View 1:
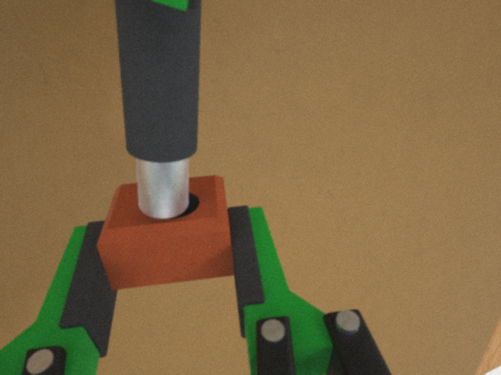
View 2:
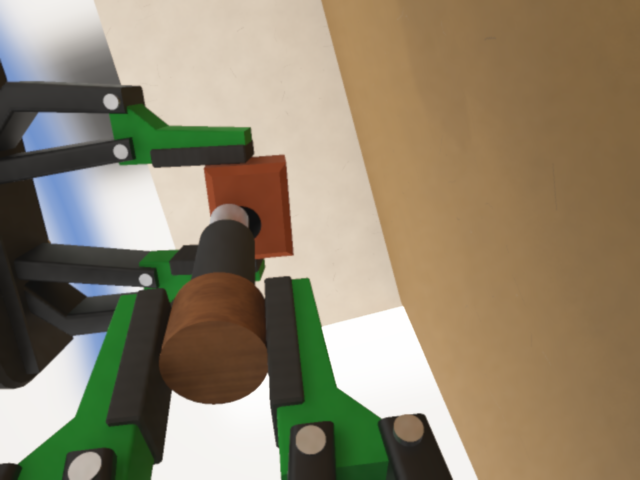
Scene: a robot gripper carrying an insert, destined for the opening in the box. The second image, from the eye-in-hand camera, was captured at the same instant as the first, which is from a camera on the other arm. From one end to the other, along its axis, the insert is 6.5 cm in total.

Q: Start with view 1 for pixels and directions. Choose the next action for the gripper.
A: Tilt the insert's tail end 8 degrees left, pivoting on its tip. Shift the insert 3 mm right and 3 mm away from the camera. Then slide it straight in.
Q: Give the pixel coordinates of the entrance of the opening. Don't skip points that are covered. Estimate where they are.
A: [175, 204]
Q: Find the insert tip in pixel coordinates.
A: [163, 205]
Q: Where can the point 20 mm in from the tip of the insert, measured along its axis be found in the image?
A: [162, 129]
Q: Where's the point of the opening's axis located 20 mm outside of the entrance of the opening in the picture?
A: [162, 133]
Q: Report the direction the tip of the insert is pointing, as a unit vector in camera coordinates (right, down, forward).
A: [-0.10, 0.86, 0.51]
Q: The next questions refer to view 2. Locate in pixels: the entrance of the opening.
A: [242, 224]
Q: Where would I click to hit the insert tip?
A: [229, 220]
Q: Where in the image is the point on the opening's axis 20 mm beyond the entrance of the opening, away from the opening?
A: [238, 245]
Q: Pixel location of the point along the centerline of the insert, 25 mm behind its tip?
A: [225, 260]
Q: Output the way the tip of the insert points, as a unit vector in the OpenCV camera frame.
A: [-0.12, -0.46, 0.88]
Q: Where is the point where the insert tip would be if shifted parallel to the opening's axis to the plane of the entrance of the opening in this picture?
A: [230, 218]
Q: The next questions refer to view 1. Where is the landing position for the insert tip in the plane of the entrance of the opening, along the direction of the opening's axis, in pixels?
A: [165, 213]
